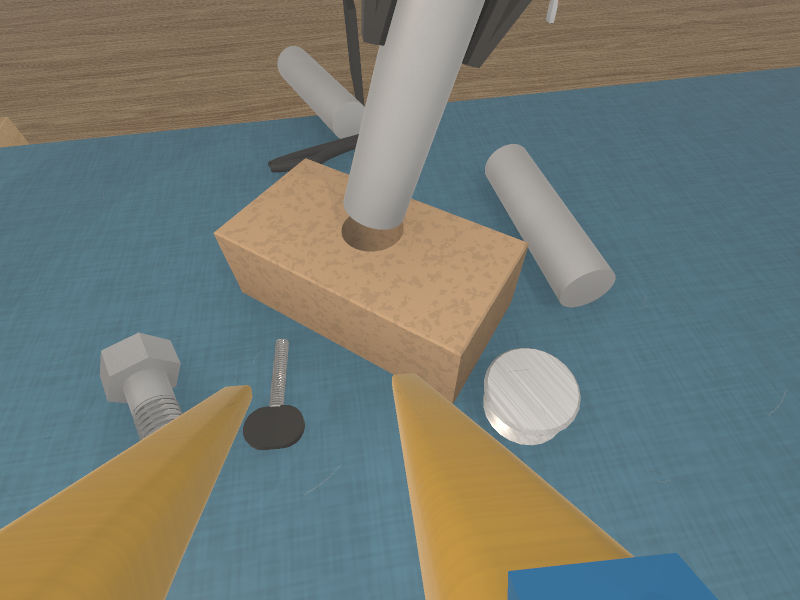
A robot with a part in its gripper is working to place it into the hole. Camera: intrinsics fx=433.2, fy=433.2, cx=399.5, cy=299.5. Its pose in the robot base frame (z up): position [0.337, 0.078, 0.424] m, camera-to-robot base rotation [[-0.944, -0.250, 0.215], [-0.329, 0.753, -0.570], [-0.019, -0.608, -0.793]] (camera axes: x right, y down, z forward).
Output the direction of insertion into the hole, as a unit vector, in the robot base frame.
[0.00, 0.00, -1.00]
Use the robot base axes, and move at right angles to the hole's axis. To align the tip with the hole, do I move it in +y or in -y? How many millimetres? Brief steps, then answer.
Move right ≈ -1.5 mm, along [-0.91, -0.42, 0.00]
Move away from the camera ≈ -5.4 mm, along [0.42, -0.91, 0.00]
y: -1.5 × -0.42 + -5.4 × -0.91 = 5.5 mm
So: +y, 5.5 mm
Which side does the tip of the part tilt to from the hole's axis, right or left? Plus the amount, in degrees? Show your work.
Tip at (374, 208)
50 mm back along its center line: (409, 91)
If it were straight, that would be at (364, 90)
The difference has a component of 45.3 px right
At about 3.0 px/mm, that's 45.3 / 3.0 = 15.1 mm
Its back end leans asin(15.1 / 50) = 18° that way, so its tip points left
So: left, 18 deg
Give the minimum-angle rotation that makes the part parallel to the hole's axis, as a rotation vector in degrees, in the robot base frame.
[-9, 15, 0]
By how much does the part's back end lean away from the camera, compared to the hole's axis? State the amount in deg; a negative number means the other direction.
2
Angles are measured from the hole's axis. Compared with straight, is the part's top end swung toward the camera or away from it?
The top end is swung away from the camera.
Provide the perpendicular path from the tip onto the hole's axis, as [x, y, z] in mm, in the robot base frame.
[-0.9, 5.5, 0.0]
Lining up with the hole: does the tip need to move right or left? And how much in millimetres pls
left, 1.5 mm
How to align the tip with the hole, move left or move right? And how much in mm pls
left, 1.5 mm
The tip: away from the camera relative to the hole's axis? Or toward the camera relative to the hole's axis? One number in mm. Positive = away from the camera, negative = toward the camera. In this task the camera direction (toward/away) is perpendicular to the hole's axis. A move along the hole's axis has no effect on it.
5.4
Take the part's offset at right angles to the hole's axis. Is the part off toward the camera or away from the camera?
away from the camera
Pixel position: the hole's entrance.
(372, 229)
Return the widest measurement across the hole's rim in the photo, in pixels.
62 px
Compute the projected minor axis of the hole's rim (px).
43 px
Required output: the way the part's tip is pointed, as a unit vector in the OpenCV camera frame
[-0.28, 0.63, 0.72]
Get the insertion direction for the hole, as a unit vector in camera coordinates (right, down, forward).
[0.02, 0.61, 0.79]
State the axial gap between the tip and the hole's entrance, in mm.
6.6 mm
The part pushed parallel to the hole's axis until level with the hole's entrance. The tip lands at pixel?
(375, 220)
